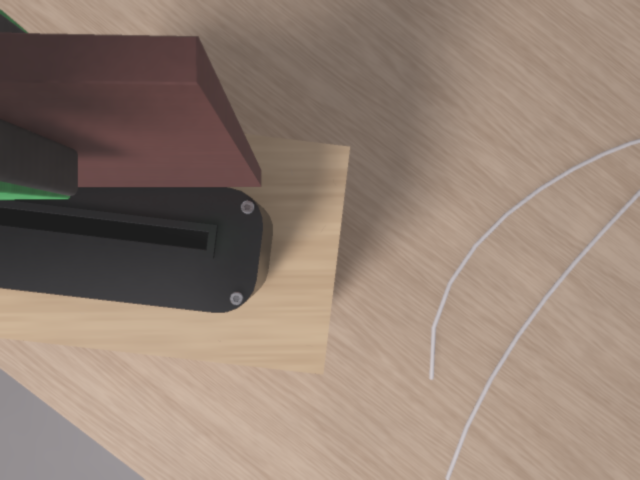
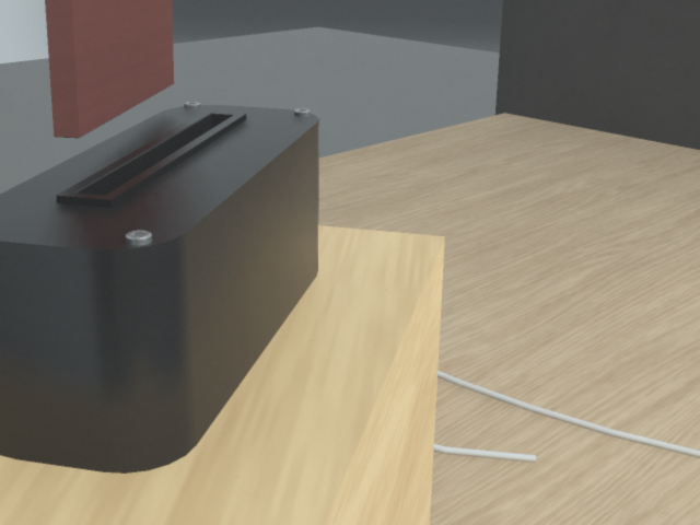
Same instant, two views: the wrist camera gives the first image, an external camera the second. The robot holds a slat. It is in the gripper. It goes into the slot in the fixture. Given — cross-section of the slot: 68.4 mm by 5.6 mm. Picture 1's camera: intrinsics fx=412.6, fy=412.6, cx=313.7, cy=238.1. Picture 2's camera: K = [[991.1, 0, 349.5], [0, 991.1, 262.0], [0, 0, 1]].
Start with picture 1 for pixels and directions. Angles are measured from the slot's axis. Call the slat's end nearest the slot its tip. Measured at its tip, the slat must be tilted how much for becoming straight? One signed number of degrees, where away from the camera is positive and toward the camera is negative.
-1.8°

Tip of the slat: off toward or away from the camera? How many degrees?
Away, 1.8°

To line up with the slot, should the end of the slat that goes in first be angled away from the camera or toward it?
toward

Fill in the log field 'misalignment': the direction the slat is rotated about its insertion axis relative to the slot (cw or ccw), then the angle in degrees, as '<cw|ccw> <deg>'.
ccw 7.1

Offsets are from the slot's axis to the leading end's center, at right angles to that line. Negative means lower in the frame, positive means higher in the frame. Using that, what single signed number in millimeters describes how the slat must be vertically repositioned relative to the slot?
-18 mm

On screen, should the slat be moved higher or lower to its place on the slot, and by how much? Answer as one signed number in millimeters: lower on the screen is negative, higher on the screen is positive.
-18 mm

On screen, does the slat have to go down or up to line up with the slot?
Down

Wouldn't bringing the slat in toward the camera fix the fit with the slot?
No
